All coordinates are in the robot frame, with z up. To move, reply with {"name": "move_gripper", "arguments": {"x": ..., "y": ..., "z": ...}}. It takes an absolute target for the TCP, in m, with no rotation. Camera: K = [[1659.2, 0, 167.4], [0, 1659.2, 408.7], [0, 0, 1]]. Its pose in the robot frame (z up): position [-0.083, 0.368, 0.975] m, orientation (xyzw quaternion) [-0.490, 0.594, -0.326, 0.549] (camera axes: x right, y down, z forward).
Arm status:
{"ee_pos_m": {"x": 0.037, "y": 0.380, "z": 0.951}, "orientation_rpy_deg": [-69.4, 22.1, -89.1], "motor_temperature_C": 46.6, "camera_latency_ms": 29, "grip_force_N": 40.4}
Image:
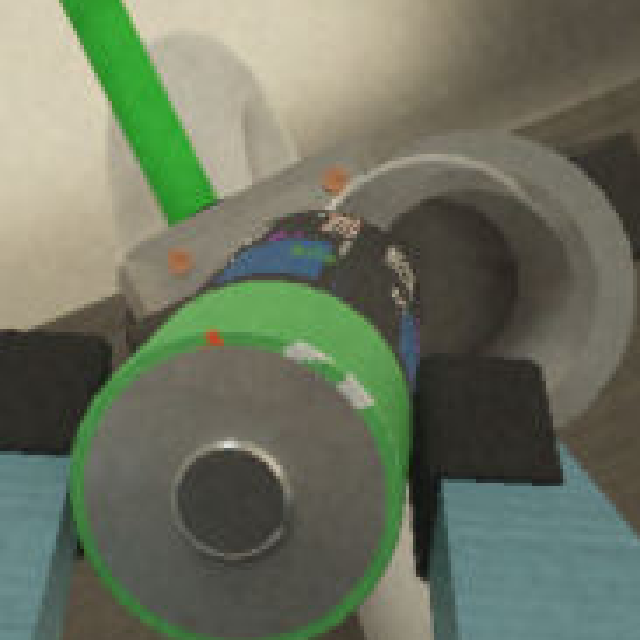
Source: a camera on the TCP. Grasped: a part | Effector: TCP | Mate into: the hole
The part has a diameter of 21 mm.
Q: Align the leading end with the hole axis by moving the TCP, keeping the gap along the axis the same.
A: {"name": "move_gripper", "arguments": {"x": 0.037, "y": 0.365, "z": 0.948}}
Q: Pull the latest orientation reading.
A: [-69.4, 22.1, -89.1]
